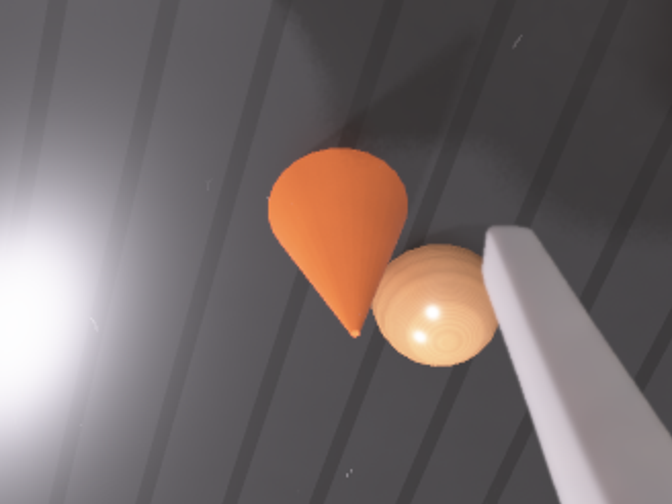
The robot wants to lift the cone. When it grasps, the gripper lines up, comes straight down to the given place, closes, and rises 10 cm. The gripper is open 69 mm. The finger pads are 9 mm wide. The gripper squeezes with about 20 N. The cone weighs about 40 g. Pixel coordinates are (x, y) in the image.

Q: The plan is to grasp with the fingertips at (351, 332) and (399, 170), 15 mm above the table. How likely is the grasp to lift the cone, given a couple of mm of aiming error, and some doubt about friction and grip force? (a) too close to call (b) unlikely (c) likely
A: a
